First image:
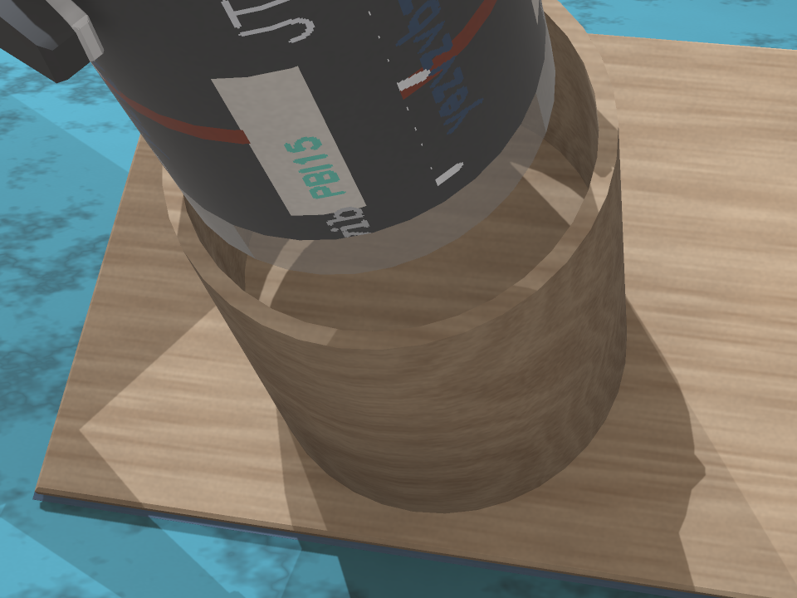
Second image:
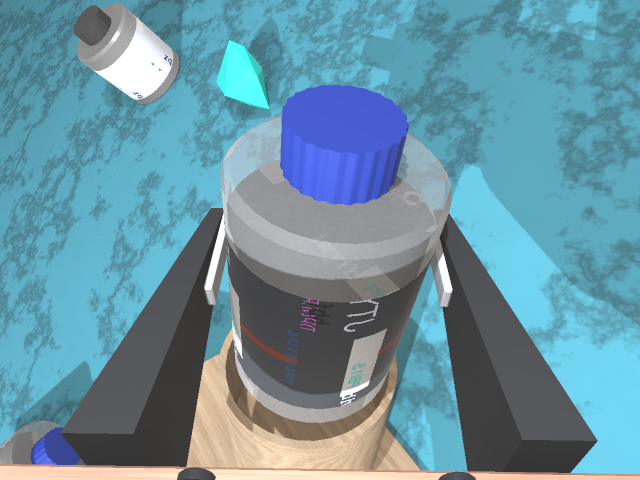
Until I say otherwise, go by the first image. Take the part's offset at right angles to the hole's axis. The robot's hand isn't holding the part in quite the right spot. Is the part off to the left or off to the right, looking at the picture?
It's off to the left.

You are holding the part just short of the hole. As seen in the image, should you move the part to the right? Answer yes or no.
Yes

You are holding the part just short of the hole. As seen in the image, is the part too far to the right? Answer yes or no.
No

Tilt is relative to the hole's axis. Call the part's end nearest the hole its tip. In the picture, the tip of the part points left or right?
right

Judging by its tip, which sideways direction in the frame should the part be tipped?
Left

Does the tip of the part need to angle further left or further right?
Further left

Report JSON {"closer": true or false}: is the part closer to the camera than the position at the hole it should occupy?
{"closer": false}
